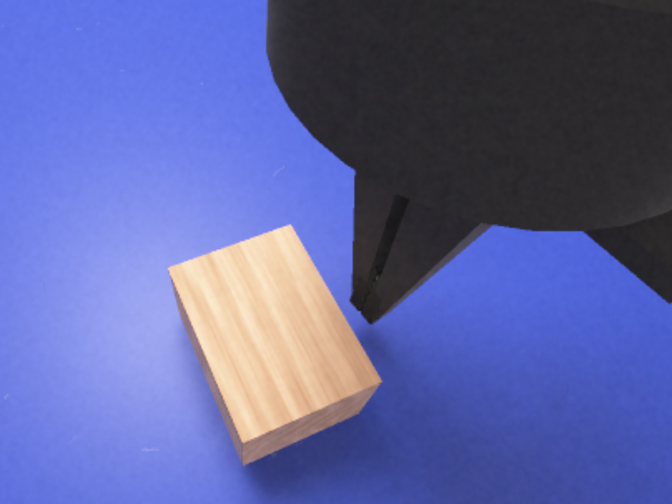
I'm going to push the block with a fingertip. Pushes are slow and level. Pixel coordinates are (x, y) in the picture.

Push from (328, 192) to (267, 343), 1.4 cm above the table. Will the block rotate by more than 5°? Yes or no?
Yes
